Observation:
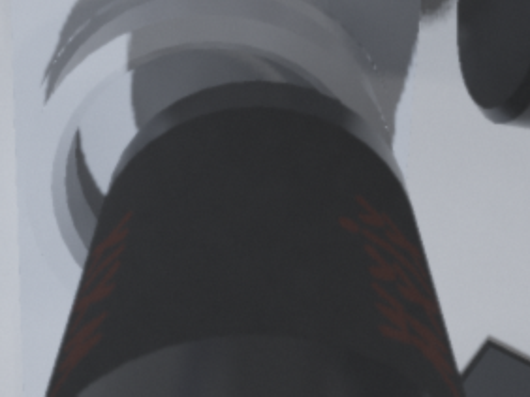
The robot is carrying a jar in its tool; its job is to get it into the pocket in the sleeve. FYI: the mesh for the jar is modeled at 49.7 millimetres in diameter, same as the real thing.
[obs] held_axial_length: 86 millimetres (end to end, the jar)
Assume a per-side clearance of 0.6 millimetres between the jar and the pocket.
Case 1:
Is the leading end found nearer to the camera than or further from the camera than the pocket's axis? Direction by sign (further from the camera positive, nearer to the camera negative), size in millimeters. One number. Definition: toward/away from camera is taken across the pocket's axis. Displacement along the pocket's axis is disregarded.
0
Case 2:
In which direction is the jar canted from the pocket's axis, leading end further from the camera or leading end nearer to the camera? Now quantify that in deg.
nearer, 1°
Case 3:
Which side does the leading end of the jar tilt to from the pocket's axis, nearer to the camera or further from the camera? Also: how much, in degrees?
nearer, 1°
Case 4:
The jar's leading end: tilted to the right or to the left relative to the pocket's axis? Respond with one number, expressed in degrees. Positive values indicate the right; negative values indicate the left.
+1
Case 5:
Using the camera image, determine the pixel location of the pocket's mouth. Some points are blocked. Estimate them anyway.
(211, 191)
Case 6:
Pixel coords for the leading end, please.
(257, 213)
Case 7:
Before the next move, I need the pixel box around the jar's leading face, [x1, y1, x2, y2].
[120, 87, 395, 329]
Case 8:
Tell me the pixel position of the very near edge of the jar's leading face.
(259, 86)
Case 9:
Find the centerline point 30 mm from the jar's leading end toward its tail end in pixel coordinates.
(256, 340)
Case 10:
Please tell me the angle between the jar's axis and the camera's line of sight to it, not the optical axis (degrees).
33°
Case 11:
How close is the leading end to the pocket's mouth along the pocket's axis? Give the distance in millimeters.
7 mm
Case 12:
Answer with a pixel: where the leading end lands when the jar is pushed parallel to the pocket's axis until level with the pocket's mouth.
(256, 192)
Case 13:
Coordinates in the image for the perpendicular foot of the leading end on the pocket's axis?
(210, 213)
